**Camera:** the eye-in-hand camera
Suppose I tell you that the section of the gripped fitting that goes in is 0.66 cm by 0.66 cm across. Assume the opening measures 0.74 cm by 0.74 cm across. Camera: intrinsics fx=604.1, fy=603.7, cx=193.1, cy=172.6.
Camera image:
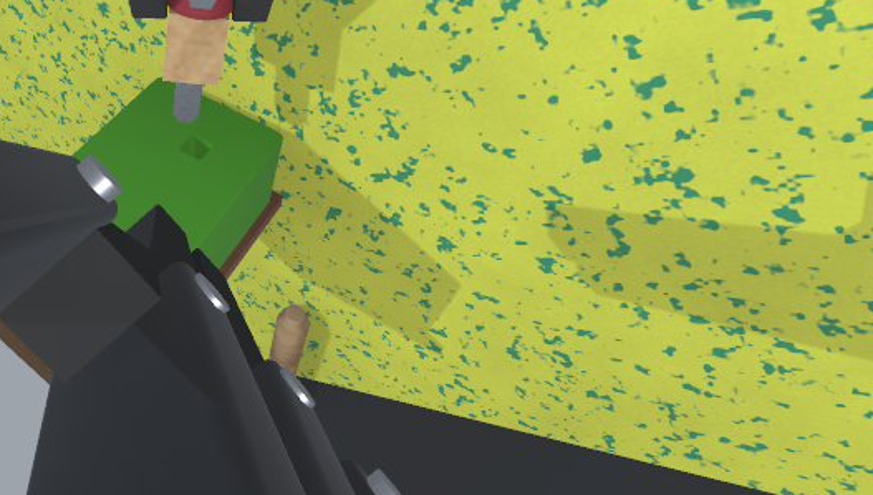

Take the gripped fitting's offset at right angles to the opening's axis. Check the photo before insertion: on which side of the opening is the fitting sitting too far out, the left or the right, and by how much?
The left, 3.6 mm
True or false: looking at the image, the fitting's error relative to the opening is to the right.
False
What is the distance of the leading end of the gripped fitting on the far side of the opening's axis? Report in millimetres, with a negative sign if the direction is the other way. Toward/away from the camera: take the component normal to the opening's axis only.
-0.5
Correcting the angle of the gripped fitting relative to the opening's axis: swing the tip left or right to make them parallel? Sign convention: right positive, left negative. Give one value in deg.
4
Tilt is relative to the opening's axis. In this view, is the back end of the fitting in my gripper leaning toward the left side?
No
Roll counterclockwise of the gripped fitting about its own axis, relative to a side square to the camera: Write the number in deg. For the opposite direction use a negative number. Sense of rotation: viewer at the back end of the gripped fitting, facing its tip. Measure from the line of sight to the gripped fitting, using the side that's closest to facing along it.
3
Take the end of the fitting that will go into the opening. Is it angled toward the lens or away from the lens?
Toward the lens
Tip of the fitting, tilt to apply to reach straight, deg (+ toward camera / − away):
-7°
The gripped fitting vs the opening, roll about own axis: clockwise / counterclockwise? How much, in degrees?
32 degrees counterclockwise
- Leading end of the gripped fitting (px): (184,118)
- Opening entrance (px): (196,146)
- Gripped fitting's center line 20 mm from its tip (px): (192,54)
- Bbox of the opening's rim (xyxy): [178, 133, 214, 160]
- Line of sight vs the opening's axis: 42 degrees
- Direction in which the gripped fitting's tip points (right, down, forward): [-0.11, 0.73, 0.68]
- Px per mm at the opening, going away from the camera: 2.6
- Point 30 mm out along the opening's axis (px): (201,63)
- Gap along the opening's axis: 11.4 mm
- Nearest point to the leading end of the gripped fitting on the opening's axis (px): (198,118)
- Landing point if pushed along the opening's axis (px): (183,147)
